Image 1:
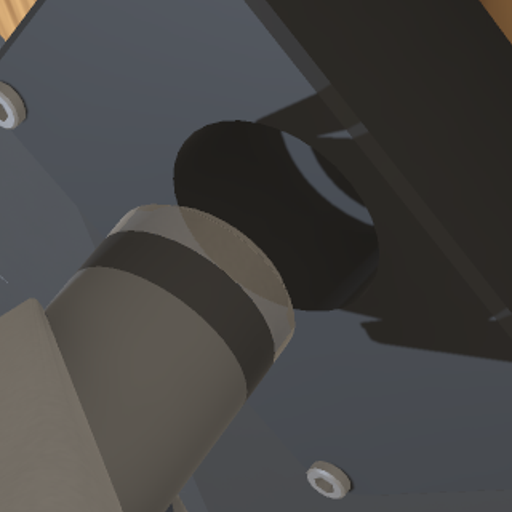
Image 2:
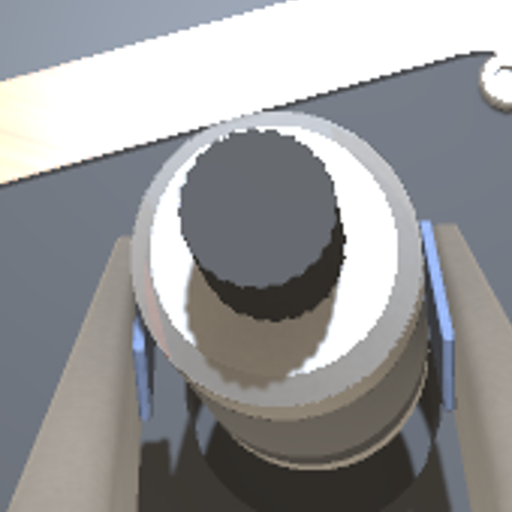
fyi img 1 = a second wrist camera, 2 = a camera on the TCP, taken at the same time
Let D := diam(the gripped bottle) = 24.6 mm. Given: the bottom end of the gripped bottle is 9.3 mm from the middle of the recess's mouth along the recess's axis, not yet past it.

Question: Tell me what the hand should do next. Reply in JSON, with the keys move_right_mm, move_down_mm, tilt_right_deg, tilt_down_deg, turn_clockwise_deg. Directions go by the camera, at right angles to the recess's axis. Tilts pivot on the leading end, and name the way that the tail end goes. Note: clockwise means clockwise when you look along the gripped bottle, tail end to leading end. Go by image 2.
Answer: {"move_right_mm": 0.0, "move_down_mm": 2.4, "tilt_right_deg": 4, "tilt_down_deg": 0, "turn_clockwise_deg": 0}
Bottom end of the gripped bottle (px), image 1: [211, 272]
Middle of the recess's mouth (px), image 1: [269, 221]
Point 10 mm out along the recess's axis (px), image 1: [221, 274]
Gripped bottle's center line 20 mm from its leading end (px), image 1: [114, 393]
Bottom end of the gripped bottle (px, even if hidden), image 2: [311, 347]
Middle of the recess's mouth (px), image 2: [312, 386]
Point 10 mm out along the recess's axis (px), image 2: [312, 370]
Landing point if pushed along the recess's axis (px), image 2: [311, 364]
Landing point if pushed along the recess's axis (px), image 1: [255, 223]
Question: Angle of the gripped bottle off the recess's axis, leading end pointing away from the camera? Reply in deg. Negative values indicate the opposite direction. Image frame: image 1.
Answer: -2
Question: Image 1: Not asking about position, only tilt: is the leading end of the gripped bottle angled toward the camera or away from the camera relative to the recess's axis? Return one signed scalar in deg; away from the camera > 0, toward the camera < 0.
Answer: -2
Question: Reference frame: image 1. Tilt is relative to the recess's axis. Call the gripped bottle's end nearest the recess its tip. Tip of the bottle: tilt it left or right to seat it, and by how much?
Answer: Right by 4°
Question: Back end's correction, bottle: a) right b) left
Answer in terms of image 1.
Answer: b
